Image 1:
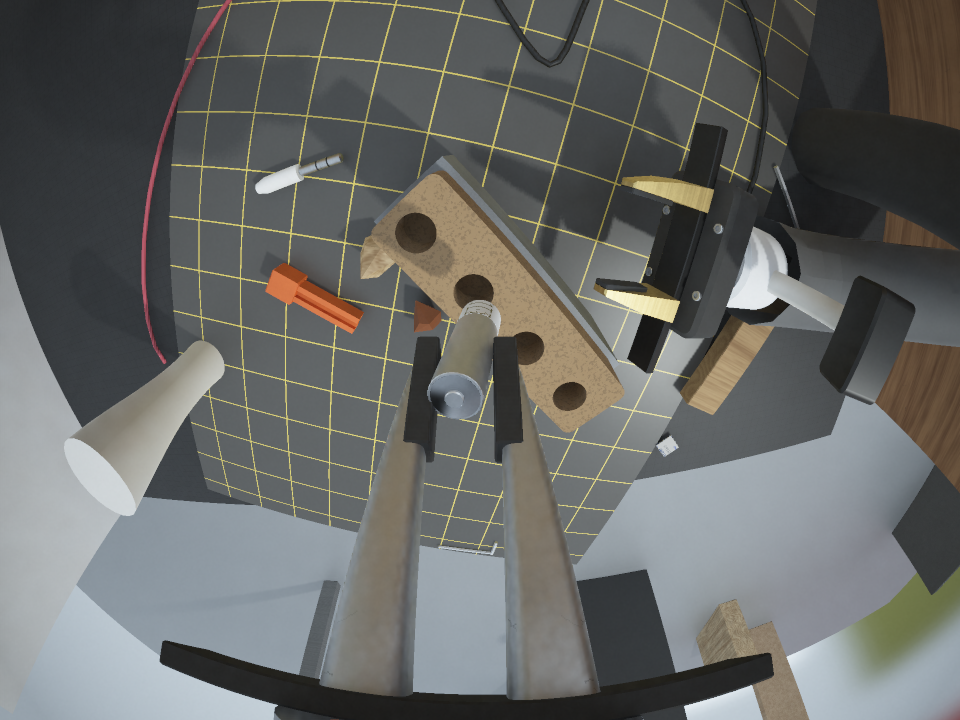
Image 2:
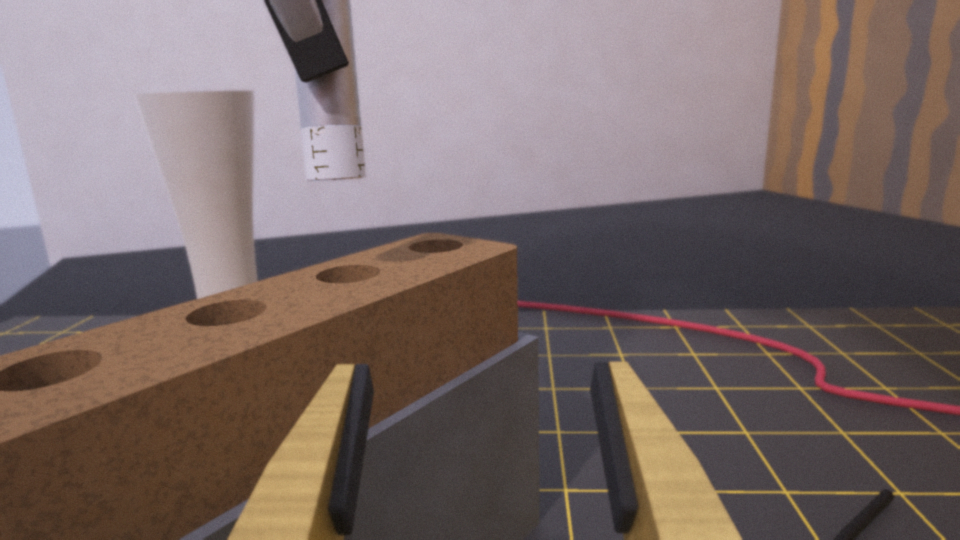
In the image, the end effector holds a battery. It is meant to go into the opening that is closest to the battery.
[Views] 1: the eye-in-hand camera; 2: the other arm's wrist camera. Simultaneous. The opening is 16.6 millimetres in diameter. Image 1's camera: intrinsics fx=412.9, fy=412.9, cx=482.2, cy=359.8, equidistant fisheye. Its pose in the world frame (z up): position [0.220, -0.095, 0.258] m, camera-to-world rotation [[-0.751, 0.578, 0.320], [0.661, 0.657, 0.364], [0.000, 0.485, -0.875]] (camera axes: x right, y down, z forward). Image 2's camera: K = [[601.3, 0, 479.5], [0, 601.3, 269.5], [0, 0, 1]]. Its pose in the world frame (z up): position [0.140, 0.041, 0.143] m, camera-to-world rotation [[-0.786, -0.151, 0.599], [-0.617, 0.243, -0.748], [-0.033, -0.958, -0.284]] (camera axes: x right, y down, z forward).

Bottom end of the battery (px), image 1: (480, 318)
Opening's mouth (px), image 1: (473, 293)
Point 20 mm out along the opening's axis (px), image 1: (472, 311)
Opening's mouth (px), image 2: (348, 273)
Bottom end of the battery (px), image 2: (336, 179)
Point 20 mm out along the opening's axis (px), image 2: (340, 197)
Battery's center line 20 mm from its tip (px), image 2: (328, 95)
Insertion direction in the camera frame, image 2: [0.03, 0.96, 0.28]
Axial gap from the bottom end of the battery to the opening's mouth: 24.9 mm
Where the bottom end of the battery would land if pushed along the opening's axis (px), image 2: (346, 277)
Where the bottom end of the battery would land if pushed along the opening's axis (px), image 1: (481, 294)
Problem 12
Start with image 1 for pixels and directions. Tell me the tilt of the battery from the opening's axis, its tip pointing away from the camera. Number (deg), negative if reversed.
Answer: 0
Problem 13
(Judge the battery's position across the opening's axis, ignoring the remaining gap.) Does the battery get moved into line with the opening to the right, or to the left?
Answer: left
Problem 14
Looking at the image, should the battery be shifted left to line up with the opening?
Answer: Yes
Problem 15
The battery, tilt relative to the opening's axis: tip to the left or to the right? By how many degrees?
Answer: Right, 7°
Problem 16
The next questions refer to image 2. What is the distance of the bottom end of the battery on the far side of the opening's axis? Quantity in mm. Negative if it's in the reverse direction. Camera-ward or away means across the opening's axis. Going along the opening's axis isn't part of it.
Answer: -3.0
